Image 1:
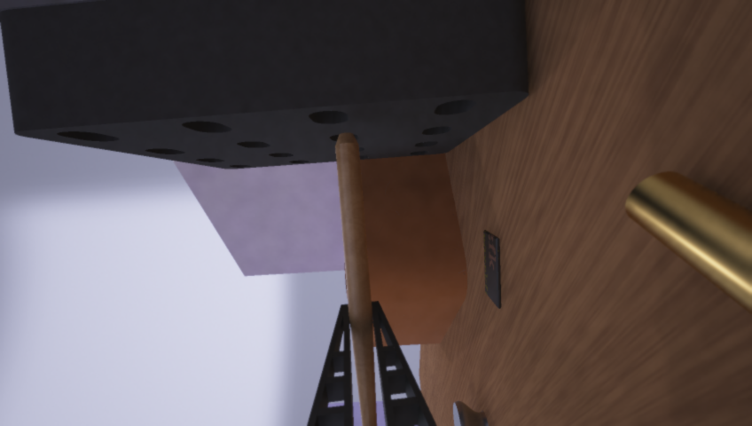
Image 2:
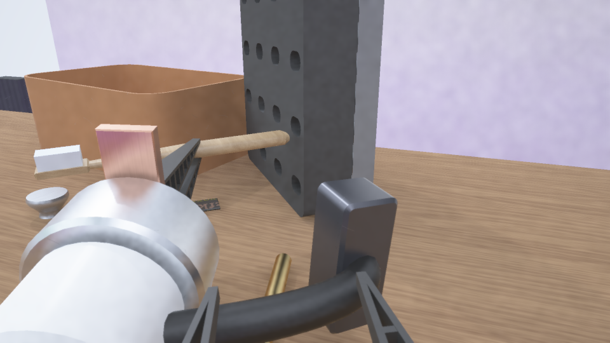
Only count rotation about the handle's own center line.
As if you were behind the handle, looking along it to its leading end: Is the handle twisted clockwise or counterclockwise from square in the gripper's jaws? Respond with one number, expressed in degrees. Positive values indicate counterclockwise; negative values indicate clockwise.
0.0
